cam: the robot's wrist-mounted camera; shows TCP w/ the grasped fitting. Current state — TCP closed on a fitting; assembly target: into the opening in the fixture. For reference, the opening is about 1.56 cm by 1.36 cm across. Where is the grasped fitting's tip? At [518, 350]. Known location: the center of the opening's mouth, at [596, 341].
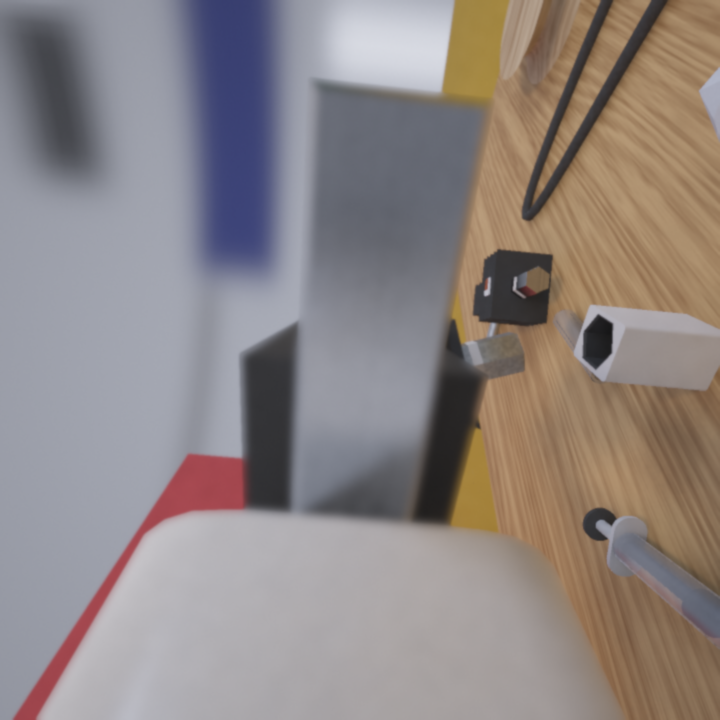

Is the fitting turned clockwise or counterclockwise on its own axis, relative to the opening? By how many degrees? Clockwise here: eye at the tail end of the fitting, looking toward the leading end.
18.3° counterclockwise
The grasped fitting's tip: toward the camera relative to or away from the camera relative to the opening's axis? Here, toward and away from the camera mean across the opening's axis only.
Away
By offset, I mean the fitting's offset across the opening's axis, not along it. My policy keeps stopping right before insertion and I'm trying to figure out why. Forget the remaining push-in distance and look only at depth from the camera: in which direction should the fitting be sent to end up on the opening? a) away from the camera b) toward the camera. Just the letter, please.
b
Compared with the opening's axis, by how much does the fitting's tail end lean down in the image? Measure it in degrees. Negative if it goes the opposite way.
19.7
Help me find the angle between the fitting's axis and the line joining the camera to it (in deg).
76.2
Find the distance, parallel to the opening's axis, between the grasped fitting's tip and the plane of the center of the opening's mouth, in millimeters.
23.1 mm
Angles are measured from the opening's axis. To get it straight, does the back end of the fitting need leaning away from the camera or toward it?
Toward the camera
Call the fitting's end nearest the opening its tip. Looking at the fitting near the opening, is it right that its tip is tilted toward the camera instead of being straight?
Yes
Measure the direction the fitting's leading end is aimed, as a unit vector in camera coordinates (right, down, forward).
[0.96, -0.24, -0.11]
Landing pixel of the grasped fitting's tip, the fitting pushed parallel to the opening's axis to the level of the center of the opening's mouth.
[592, 357]
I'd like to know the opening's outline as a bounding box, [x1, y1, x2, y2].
[583, 317, 611, 366]
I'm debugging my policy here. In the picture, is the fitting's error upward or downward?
Downward
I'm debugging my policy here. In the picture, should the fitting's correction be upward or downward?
Upward
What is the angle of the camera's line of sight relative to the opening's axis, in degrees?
59.0
